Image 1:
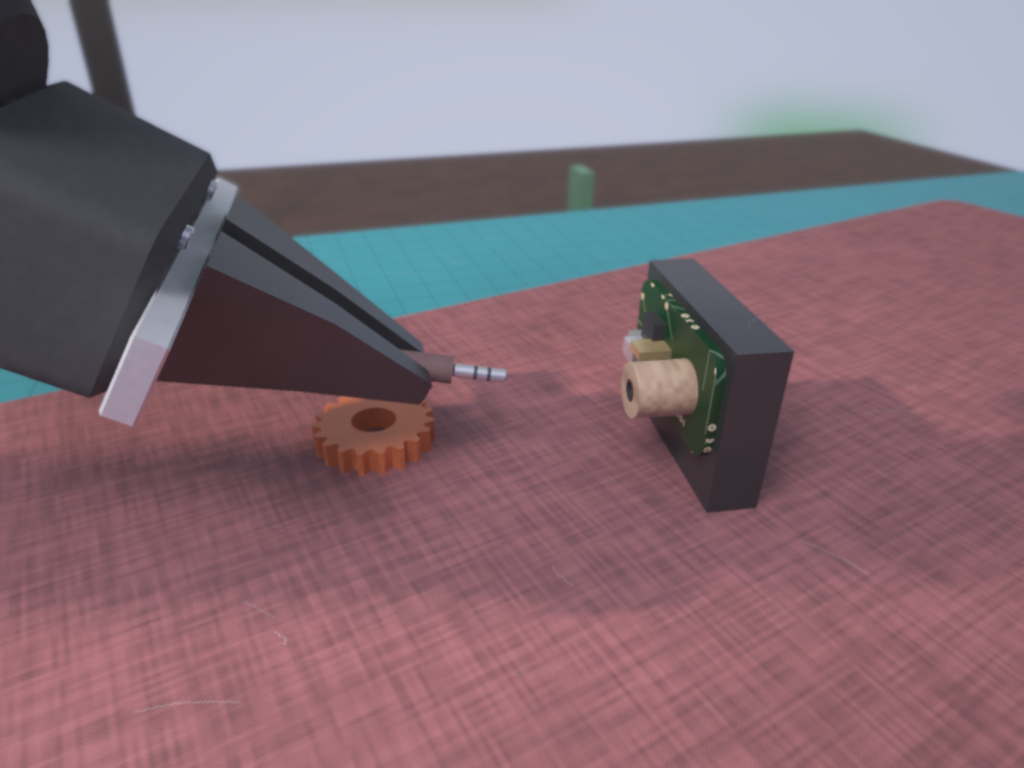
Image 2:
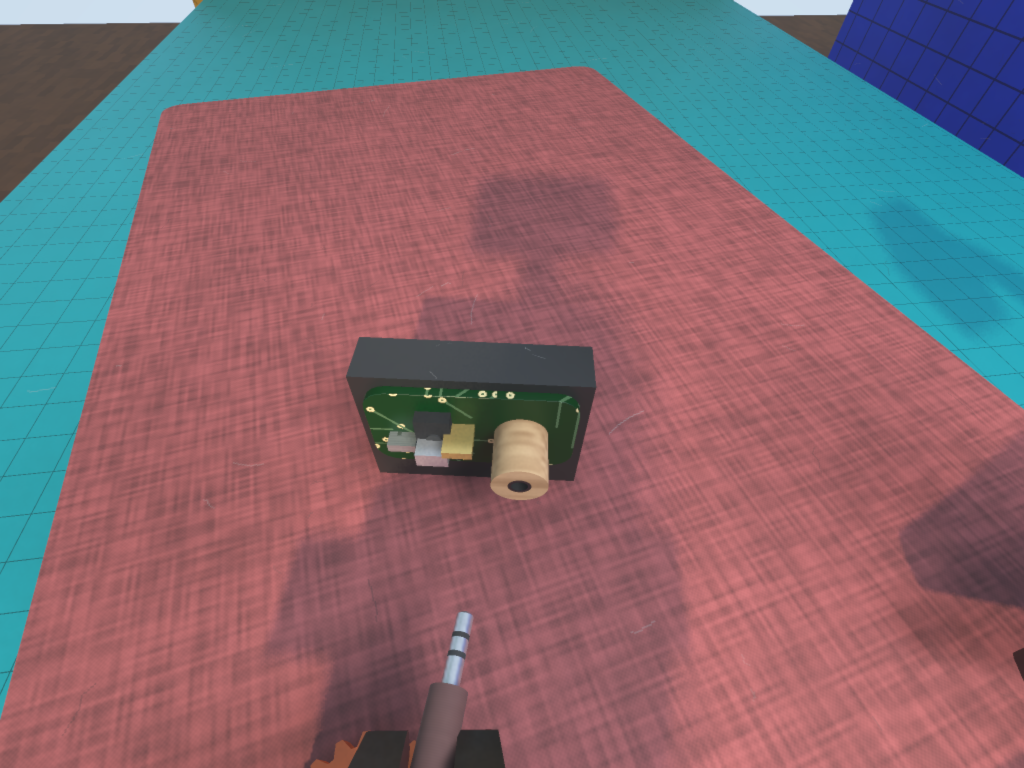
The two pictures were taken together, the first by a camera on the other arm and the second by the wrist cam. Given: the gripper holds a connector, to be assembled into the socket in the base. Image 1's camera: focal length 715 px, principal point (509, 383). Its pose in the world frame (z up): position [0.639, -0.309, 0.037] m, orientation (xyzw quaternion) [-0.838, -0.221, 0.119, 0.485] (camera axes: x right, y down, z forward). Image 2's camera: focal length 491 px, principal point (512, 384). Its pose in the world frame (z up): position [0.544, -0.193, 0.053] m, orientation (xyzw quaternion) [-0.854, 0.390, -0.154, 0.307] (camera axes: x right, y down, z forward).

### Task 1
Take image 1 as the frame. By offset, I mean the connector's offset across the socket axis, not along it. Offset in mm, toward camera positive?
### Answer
-8.5 mm
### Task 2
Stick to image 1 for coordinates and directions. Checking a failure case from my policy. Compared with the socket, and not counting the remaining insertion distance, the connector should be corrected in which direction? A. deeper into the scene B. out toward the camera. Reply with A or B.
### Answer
B
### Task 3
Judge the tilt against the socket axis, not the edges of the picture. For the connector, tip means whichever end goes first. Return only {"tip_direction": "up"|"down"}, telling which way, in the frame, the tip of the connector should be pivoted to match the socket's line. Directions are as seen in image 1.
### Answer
{"tip_direction": "up"}
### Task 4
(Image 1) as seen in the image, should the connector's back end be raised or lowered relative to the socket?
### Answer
it should be lowered.
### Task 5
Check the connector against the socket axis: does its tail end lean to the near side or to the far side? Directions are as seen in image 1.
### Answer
far side
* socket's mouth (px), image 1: (629, 390)
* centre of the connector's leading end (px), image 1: (506, 376)
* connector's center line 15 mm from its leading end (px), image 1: (448, 369)
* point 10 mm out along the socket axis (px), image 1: (591, 393)
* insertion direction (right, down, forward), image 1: [0.99, -0.07, 0.14]
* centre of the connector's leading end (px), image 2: (465, 613)
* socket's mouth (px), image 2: (519, 486)
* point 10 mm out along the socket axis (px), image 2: (518, 525)
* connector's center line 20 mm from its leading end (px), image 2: (440, 728)
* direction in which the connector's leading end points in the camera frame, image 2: [0.15, -0.65, 0.74]
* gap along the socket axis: 29.8 mm
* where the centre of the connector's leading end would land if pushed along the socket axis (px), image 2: (477, 483)
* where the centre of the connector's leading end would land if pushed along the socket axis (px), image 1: (618, 368)
